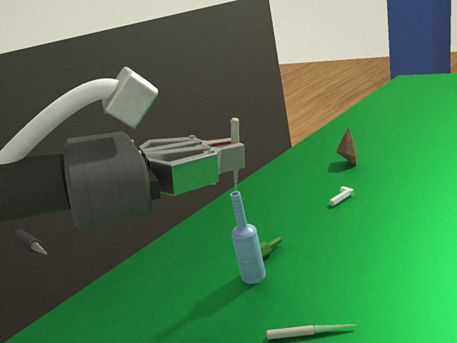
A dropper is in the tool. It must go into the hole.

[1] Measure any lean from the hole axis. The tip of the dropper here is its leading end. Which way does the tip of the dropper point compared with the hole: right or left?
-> Left

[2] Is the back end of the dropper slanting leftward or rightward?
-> It slants rightward.

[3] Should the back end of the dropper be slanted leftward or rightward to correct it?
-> It should be slanted leftward.

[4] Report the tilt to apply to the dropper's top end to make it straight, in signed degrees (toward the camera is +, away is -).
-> -4°

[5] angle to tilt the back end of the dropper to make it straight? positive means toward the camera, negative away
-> -4°

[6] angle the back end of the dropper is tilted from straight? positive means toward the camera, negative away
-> +4°
